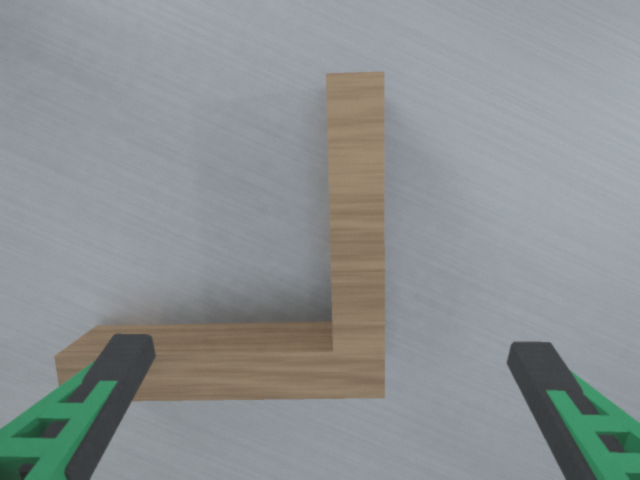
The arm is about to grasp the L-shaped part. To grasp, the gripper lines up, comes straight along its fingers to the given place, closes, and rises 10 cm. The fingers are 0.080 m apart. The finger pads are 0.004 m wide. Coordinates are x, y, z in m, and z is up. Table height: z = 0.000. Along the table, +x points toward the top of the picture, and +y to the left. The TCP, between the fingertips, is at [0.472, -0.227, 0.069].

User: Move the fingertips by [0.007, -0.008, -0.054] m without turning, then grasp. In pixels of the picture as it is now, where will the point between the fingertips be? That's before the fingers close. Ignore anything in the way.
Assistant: [354, 260]

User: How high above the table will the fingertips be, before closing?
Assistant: 0.014 m

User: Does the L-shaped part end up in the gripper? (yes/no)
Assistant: yes
